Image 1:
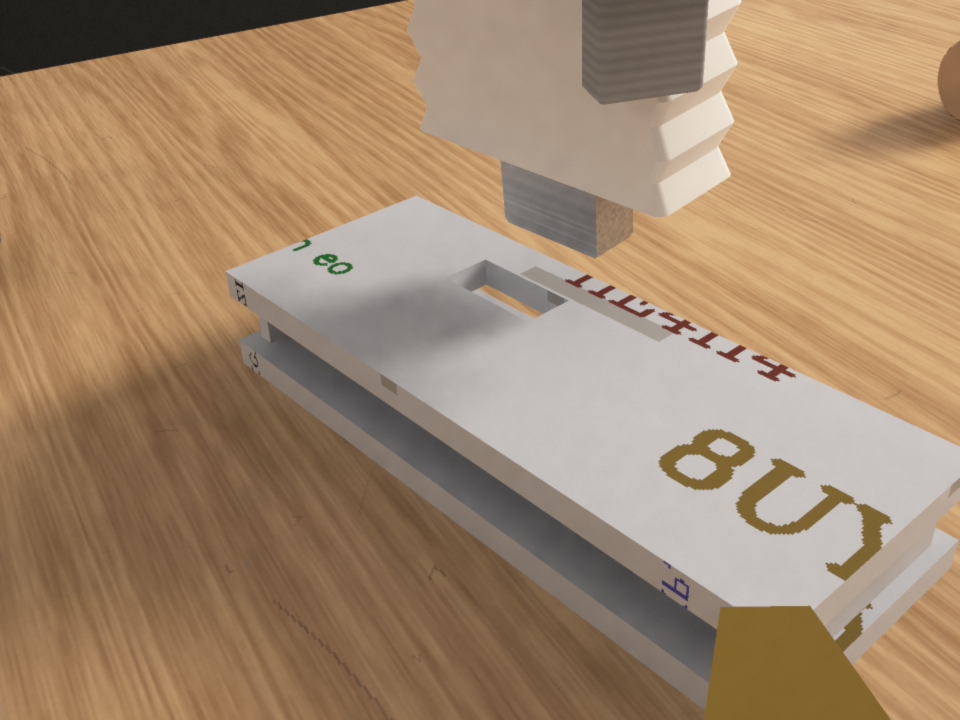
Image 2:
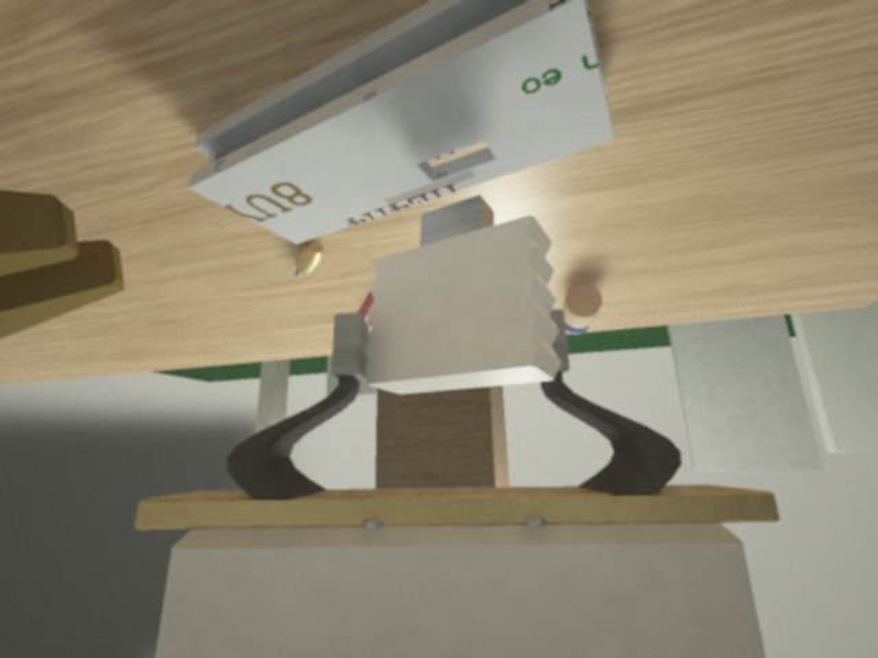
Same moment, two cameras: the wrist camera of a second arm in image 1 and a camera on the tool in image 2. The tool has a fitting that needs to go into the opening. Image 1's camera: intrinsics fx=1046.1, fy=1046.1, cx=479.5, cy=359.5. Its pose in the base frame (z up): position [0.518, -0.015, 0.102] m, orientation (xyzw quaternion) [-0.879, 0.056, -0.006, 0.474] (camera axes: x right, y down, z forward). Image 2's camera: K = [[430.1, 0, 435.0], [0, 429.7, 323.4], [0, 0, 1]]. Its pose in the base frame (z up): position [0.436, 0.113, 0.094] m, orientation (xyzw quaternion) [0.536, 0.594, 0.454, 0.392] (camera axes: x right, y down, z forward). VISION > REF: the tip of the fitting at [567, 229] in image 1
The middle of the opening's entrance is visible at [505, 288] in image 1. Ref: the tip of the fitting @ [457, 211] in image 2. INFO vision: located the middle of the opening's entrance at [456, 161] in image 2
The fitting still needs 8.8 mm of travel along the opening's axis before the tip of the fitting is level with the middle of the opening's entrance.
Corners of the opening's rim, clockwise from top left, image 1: [445, 277], [485, 259], [568, 300], [528, 321]
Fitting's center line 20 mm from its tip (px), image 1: [562, 111]
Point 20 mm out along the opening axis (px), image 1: [501, 173]
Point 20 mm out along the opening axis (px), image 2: [458, 228]
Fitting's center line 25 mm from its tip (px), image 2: [456, 290]
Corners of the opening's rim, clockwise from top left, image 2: [416, 164], [483, 139], [496, 159], [432, 181]
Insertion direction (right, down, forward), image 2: [-0.02, -0.96, 0.28]
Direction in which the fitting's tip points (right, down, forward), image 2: [0.02, -0.94, 0.33]
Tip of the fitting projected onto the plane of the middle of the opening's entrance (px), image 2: [456, 184]
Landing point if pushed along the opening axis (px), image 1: [567, 277]
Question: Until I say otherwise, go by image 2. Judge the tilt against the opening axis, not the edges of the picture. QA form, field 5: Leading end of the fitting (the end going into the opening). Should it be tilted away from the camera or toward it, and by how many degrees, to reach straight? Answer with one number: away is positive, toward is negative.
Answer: -3°
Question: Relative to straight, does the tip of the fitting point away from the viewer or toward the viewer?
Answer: away
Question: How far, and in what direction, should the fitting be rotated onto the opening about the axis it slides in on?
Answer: 3 degrees clockwise
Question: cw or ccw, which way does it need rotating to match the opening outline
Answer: cw
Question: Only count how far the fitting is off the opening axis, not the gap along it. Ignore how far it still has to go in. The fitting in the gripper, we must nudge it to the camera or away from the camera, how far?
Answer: To the camera, 11 mm.
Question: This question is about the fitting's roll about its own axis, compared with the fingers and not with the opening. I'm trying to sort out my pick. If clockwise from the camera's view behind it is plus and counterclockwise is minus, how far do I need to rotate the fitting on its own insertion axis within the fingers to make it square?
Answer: 30°
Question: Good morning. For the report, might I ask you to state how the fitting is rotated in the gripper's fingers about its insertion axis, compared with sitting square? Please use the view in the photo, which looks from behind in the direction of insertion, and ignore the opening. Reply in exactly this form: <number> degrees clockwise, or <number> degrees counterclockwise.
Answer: 30 degrees counterclockwise
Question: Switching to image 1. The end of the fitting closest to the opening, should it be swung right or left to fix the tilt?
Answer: It should be swung left.
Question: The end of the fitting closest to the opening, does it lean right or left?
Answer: It leans right.
